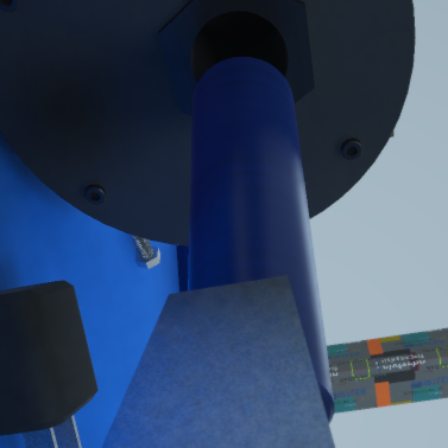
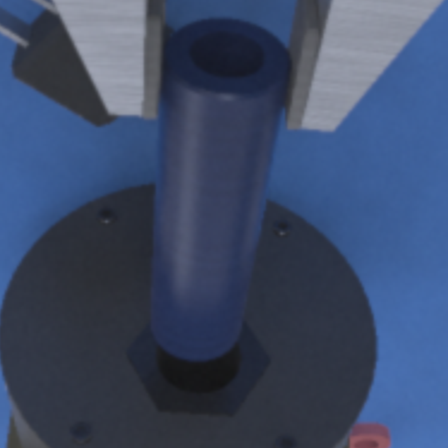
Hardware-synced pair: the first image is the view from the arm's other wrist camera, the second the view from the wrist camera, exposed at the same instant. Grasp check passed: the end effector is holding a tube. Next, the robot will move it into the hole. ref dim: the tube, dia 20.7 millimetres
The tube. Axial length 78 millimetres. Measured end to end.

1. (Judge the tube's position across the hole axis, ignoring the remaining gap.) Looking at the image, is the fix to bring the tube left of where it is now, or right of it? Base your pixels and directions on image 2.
The fix is to bring it right.

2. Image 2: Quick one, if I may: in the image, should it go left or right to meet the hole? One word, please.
right

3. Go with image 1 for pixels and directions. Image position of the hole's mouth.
[239, 62]

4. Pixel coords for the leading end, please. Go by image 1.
[243, 107]

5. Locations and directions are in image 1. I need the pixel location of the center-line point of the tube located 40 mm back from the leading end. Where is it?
[250, 236]

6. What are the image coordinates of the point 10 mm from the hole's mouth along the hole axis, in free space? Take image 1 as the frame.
[240, 86]

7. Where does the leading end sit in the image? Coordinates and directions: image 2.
[195, 321]

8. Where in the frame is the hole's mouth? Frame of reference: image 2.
[198, 355]

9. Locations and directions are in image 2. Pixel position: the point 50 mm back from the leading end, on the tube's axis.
[213, 172]

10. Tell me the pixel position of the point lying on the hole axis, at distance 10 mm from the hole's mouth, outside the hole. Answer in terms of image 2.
[201, 333]

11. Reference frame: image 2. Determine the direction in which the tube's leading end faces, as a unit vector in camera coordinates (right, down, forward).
[-0.07, 0.45, 0.89]

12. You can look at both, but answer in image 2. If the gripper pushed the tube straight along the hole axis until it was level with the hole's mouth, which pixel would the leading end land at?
[192, 355]

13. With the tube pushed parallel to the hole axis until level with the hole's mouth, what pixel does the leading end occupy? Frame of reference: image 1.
[241, 69]
